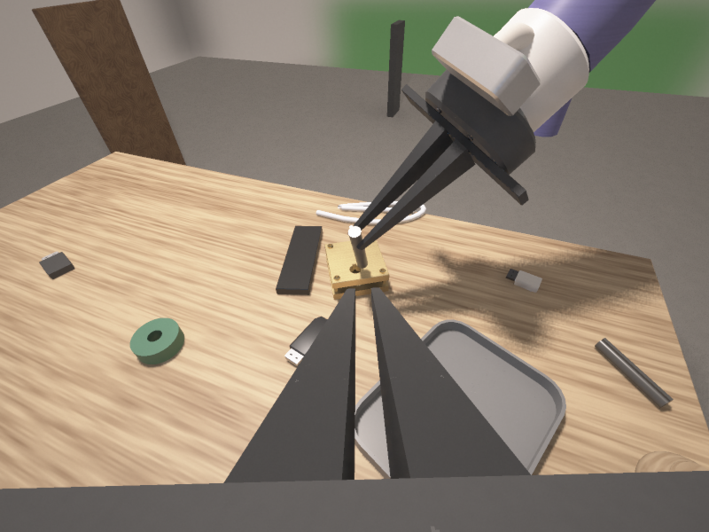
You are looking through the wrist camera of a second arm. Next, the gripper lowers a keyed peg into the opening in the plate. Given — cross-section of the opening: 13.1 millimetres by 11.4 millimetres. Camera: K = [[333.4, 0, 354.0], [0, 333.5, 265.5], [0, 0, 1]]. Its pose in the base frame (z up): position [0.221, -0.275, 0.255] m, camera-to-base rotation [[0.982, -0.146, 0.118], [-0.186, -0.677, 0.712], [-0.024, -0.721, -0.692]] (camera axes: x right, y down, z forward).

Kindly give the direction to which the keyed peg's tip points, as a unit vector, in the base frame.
[0.17, 0.30, -0.94]
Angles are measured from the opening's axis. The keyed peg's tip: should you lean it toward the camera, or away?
toward
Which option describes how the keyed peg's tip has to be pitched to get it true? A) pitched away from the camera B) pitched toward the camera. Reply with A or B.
B
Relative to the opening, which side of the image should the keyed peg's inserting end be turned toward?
Left
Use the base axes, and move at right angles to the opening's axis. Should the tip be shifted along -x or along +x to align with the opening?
-x
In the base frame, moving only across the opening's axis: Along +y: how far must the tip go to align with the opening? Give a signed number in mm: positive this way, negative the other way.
5.2
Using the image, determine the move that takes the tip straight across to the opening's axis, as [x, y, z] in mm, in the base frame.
[-6.1, 5.2, 0.0]
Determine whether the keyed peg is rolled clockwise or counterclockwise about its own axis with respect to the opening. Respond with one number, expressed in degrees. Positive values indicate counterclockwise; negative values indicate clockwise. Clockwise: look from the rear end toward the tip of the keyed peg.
18
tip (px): (362, 263)
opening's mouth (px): (355, 269)
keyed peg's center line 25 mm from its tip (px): (359, 250)
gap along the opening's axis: 11.1 mm
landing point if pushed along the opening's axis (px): (362, 271)
